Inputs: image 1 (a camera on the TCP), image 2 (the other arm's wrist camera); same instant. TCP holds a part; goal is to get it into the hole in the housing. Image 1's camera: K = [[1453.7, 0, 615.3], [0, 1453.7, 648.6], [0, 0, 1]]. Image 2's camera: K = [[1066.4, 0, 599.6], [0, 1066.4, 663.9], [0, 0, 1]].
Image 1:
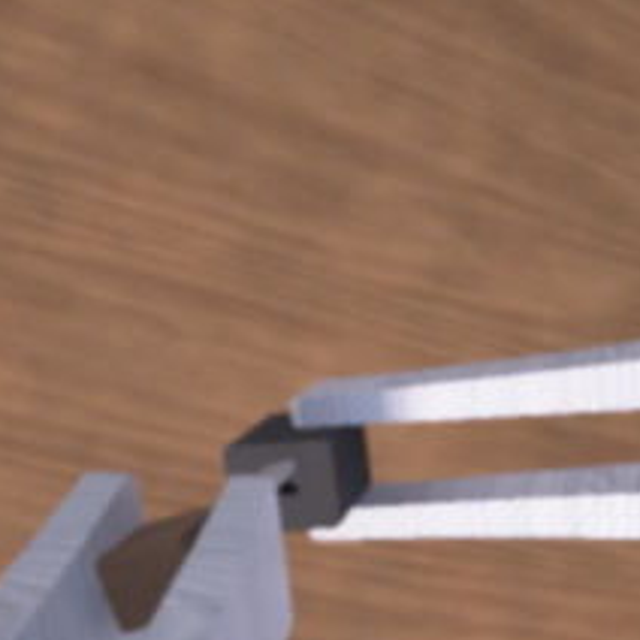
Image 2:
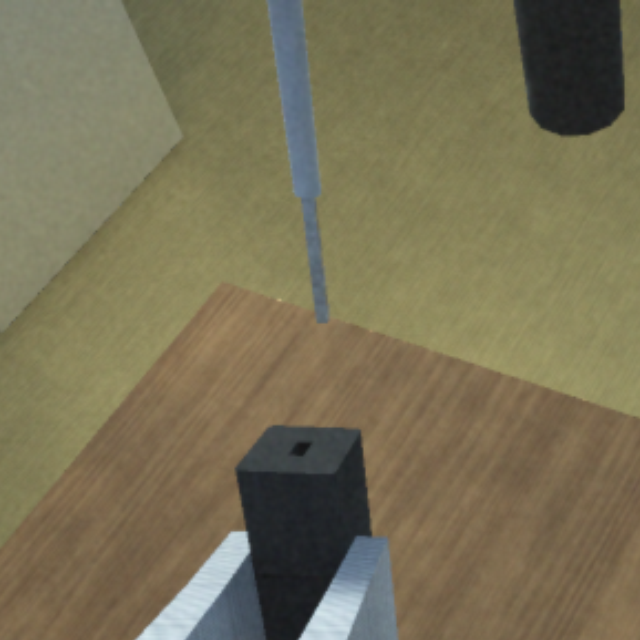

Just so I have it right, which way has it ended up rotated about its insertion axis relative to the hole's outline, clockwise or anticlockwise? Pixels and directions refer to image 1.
Anticlockwise

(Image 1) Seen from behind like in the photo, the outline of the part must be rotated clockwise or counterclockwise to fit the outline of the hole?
clockwise

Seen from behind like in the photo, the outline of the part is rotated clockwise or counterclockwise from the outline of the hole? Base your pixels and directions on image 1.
counterclockwise

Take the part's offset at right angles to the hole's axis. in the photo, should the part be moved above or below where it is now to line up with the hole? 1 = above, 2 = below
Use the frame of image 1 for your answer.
2

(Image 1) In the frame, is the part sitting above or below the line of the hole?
Above

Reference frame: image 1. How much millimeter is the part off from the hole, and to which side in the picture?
4 mm to the right

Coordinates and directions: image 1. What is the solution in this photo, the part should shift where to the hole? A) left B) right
A

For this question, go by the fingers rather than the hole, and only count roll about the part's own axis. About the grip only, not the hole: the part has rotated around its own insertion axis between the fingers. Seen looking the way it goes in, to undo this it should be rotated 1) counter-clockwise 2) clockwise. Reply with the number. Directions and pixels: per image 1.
2

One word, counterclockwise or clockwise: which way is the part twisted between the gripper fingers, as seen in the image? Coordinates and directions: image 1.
counterclockwise
